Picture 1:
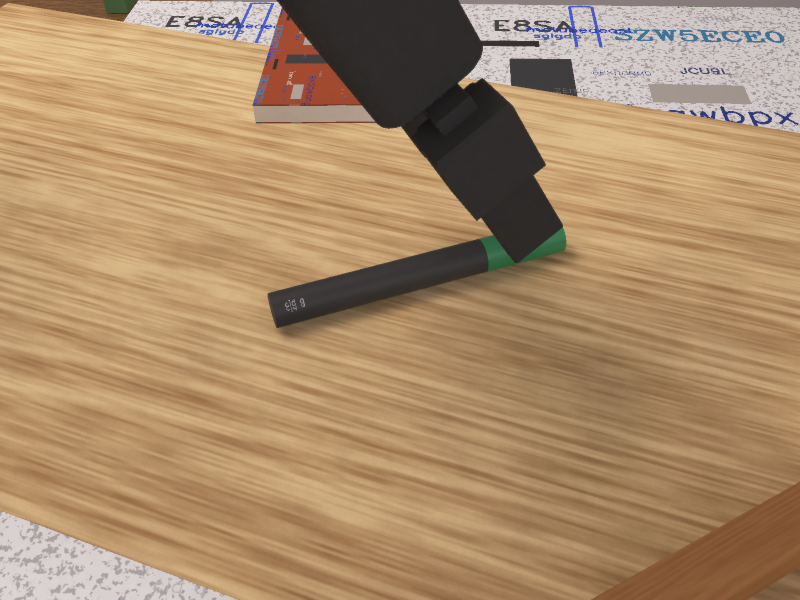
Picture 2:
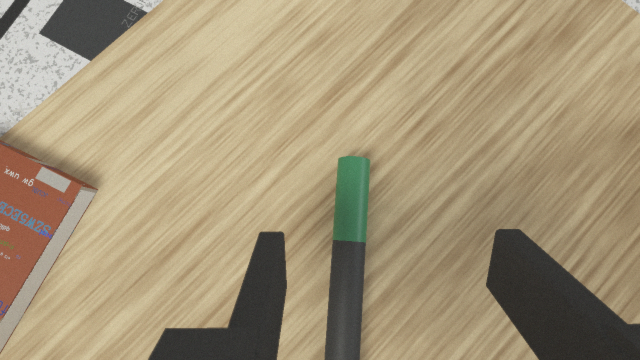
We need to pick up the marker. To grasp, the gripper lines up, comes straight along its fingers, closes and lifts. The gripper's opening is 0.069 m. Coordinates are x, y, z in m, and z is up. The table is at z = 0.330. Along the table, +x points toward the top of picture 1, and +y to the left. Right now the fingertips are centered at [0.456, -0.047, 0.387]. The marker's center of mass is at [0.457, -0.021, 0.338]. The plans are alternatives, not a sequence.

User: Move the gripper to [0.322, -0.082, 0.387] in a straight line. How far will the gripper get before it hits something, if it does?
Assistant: All the way

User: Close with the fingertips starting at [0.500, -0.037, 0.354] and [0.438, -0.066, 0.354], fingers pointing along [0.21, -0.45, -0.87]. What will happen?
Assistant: The fingers miss it, and close on air.

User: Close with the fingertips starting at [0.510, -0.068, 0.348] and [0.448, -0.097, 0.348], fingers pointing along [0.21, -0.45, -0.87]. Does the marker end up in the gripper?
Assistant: No

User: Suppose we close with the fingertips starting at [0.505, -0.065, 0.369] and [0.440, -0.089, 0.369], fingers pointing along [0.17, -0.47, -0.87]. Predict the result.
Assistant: The fingers miss it, and close on air.

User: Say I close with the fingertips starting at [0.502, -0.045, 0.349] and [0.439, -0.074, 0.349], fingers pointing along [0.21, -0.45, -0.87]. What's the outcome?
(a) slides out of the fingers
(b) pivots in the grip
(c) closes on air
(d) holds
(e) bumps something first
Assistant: a

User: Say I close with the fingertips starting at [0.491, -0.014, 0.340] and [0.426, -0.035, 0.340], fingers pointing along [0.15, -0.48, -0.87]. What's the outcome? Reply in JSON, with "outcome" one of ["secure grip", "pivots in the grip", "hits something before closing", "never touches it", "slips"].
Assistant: {"outcome": "secure grip"}

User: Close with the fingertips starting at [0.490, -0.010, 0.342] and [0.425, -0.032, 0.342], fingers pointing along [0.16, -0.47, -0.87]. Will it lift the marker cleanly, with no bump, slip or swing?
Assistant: Yes

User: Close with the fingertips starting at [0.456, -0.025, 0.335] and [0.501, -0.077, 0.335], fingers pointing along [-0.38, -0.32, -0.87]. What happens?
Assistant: A finger hits the marker on the way in.

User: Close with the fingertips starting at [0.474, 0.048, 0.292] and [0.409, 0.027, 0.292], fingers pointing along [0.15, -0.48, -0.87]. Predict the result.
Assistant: A finger hits the table on the way in.
